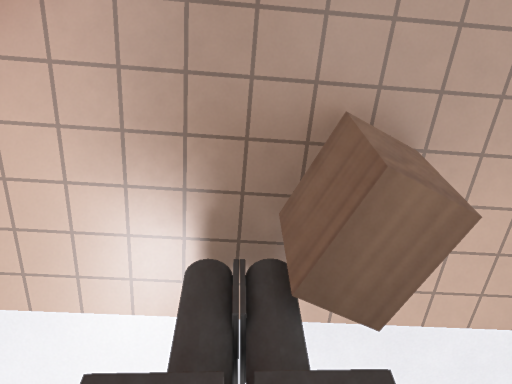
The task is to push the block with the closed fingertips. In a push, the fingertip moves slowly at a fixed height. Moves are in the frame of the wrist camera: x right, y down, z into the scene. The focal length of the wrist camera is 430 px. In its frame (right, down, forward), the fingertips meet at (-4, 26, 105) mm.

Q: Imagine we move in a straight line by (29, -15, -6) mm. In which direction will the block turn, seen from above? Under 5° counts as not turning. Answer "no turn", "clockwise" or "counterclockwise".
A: counterclockwise
